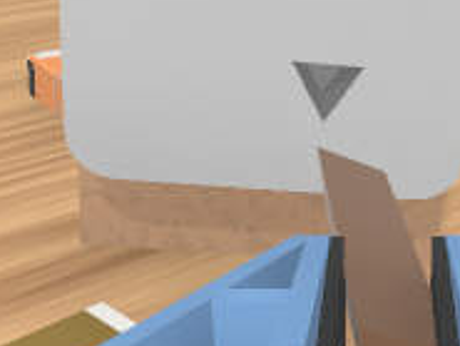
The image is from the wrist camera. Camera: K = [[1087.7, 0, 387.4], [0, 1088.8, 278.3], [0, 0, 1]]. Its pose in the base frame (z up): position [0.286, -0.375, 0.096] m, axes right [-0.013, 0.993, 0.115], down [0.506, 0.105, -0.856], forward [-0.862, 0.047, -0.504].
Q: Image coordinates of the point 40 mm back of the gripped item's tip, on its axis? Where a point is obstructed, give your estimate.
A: (385, 331)
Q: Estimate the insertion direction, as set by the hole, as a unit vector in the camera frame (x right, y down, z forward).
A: [-0.08, -0.51, 0.85]
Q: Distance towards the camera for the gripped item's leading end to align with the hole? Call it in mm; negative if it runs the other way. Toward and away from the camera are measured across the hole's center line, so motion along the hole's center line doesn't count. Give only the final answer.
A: 1
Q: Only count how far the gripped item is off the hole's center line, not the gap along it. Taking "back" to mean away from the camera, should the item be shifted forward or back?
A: forward
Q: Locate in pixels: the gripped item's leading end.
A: (343, 178)
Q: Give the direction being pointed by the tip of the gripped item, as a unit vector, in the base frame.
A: [-0.98, -0.13, -0.12]
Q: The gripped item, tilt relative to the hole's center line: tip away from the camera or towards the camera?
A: Away
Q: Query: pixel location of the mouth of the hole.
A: (326, 84)
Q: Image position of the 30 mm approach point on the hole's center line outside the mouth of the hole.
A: (334, 178)
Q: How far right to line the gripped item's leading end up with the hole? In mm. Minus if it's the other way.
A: -1
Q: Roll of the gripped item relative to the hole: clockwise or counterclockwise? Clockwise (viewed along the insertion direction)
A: Clockwise
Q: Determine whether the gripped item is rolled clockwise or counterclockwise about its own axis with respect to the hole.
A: Clockwise
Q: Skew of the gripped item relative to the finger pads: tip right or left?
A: Left
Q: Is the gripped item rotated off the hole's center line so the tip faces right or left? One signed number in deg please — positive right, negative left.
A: -3
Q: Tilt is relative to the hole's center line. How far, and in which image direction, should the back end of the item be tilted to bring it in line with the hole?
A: 3° to the left
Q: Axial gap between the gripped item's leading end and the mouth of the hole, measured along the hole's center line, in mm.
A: 28 mm
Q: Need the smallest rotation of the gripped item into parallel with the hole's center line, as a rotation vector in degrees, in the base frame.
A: [-1, 7, -2]
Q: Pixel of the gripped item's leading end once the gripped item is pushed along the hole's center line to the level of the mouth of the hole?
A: (334, 91)
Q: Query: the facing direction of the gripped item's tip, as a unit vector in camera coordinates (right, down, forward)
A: [-0.13, -0.41, 0.90]
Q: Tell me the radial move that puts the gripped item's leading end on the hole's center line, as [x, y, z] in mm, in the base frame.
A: [0.1, -1.2, 0.9]
